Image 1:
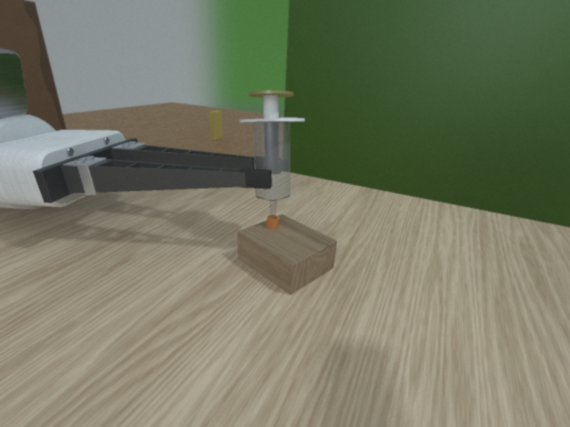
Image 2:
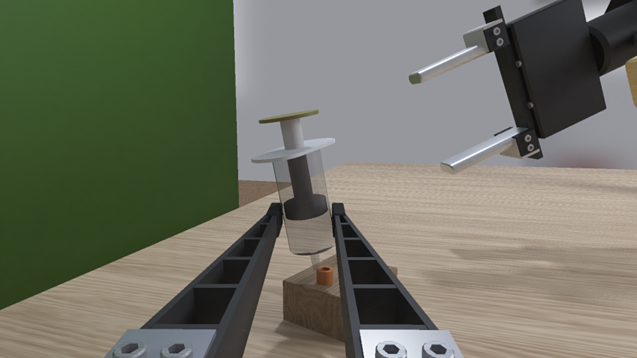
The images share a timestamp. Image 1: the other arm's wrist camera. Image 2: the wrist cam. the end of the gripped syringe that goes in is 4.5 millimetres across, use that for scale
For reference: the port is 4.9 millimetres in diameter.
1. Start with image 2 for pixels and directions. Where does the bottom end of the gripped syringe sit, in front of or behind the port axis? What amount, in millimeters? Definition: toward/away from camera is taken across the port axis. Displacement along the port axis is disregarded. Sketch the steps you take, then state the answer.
Image 2: bottom at (317,268), port at (325,269)
Image 1: bottom at (273,214), port at (273,217)
Let g be the gap along the axis, d the offset away from image 2's camera, and s the offset to the right in image 2
s ≈ -3.9 mm
In image 2 it looks 0.1 mm out along the axis: 0.93 g + 0.36 d = 0.1
In image 1 it looks 0.0 mm across the axis (right is positive): 0.98 d - 0.2 s = 0.0
Solving: g = 0.4 mm, d = -0.8 mm
Answer: In front, 0.8 mm
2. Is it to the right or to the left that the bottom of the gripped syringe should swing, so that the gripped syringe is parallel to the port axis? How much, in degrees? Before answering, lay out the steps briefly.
Bottom at (317,268)
50 mm back along its center line: (298,169)
If it were straight, that would be at (317,166)
The difference has a component of 18.0 px to the left
At about 2.16 px/mm, that's 18.0 / 2.16 = 8.3 mm
Its upper end leans asin(8.3 / 50) = 10° that way, so its bottom points to the right
Answer: Left, 10°
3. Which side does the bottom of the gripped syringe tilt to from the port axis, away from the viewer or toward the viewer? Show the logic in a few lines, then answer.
If it were straight, the gripped syringe would be seen about 69° from end-on
It's seen about 64° from end-on
Its upper end leans 69 - 64 = 5° toward the viewer, so its bottom points away from the viewer
Answer: Away
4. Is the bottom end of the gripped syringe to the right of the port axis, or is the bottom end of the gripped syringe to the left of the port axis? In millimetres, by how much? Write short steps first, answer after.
Bottom at (317,268), port at (325,269)
Gap along the axis ≈ 0.5 mm
Pushed straight in, it lands at (317,269)
Its miss has a component of 8.0 px to the left
Scale that way ≈ 2.05 px/mm
Offset = 8.0 / 2.05 = 3.9 mm
Answer: Left, 3.9 mm
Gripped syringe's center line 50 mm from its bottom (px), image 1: (271,136)
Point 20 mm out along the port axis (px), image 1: (274,188)
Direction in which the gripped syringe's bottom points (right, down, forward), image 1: [0.01, 0.97, 0.26]
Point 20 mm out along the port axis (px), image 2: (325,229)
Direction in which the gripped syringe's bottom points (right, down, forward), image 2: [0.17, 0.96, 0.22]
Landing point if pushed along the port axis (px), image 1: (273,214)
